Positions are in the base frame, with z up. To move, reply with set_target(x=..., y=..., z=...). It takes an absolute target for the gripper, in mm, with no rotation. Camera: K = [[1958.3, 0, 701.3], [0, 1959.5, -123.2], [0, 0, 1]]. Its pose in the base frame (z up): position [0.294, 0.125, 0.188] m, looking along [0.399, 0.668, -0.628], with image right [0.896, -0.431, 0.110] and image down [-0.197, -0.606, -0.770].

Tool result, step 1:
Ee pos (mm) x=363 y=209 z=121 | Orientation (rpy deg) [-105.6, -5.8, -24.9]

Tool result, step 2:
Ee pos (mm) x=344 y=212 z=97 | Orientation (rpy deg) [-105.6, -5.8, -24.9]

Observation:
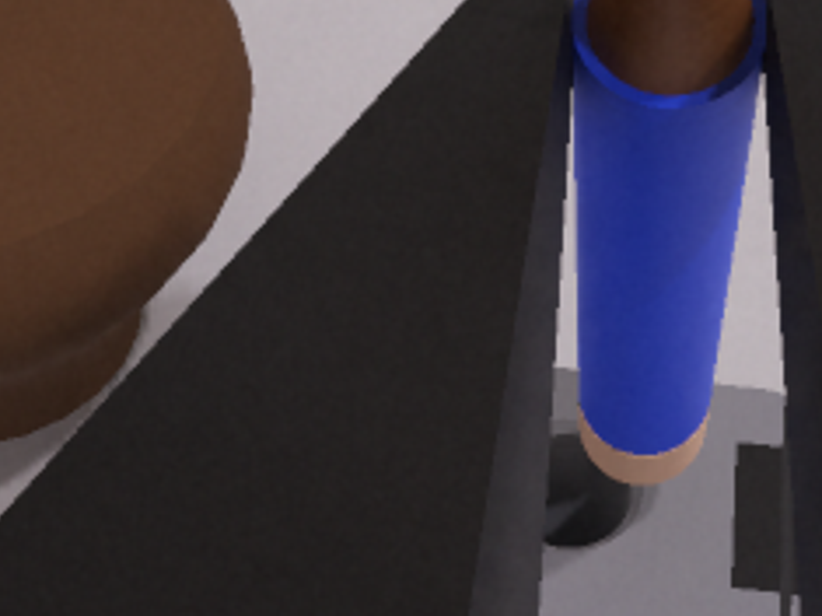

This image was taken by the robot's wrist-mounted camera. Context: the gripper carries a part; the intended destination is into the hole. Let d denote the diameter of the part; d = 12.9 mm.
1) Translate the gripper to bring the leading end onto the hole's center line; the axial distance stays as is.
set_target(x=337, y=214, z=97)

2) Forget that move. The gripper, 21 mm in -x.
set_target(x=323, y=212, z=97)

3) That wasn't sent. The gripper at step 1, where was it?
x=363 y=209 z=121
